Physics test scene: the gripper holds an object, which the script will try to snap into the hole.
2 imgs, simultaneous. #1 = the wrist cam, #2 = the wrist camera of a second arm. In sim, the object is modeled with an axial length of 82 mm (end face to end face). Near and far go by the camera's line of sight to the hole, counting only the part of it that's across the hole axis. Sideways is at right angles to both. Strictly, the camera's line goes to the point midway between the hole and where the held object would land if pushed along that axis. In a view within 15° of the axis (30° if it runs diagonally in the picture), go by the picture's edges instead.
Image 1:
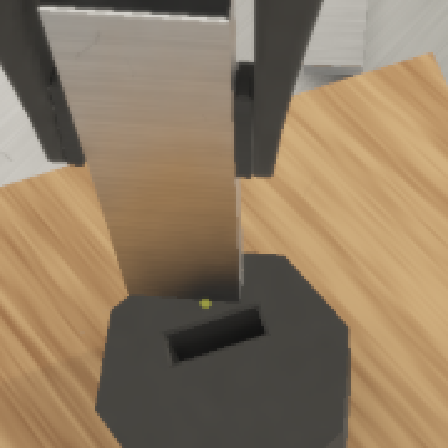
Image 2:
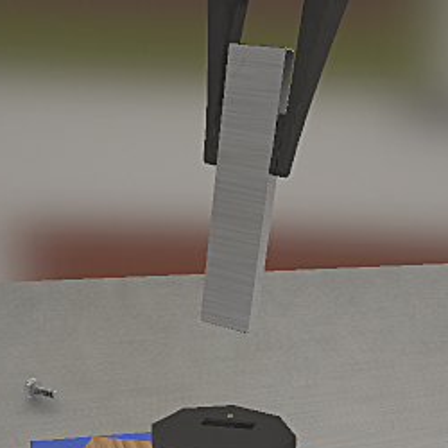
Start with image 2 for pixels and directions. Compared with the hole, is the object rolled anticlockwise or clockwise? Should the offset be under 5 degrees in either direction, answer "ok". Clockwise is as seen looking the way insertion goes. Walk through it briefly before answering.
Across its tip, its midline runs from (204, 319) to (251, 332)
Matched to the hole, that would run from (200, 321) to (254, 330)
So it's rolled about 21° clockwise
Answer: clockwise
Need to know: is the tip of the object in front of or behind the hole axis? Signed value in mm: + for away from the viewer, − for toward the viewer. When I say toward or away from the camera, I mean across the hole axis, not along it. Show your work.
Image 2: tip at (227, 325), hole at (227, 423)
Image 1: tip at (186, 283), hole at (214, 334)
Let g be the gap along the axis, d the offset away from image 2's camera, and s the offset to the right in image 2
s ≈ -0.9 mm
In image 2 it looks 32.4 mm out along the axis: 0.93 g + 0.38 d = 32.4
In image 1 it looks 9.4 mm out along the axis: 0.3 g + 0.95 d + 0.02 s = 9.4
Solving: g = 35.3 mm, d = -1.2 mm
Answer: -1.2
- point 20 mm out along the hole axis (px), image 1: (201, 302)
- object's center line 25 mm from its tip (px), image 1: (176, 223)
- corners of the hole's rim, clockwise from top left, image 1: (164, 334), (256, 305), (265, 333), (172, 363)
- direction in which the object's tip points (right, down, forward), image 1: [0.01, 0.47, 0.88]
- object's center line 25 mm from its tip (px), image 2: (237, 249)
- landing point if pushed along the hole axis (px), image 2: (224, 424)
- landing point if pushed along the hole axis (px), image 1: (212, 341)
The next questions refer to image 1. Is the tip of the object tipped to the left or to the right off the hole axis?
left
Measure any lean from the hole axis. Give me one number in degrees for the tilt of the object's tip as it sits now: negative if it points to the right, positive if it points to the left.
+5°
